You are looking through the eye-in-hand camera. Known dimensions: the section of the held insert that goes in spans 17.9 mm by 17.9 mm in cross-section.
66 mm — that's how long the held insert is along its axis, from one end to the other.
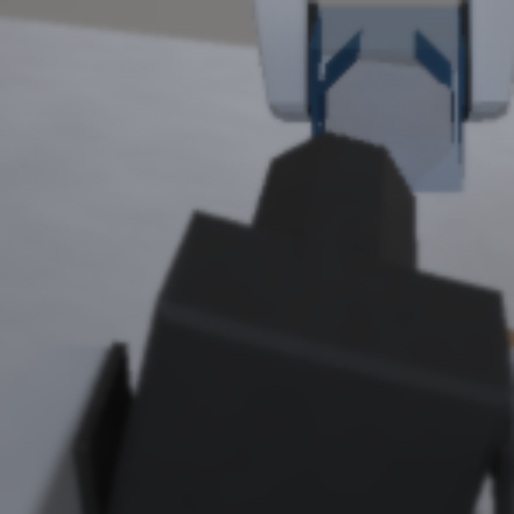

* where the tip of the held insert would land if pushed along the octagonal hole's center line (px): (346, 121)

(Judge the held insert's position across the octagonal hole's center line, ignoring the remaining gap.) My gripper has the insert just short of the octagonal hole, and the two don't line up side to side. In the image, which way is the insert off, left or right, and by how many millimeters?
Left, 5.7 mm
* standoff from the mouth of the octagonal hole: 29.7 mm
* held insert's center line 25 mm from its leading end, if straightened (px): (324, 300)
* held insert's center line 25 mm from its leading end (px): (323, 288)
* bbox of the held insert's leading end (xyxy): [263, 136, 408, 272]
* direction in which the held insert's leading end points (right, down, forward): [-0.02, -0.22, 0.97]

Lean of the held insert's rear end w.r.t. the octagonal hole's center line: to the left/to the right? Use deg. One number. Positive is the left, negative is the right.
0

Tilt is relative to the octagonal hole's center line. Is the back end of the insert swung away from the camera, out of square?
No

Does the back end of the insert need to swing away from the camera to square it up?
Yes
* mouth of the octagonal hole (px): (387, 121)
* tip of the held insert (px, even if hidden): (336, 205)
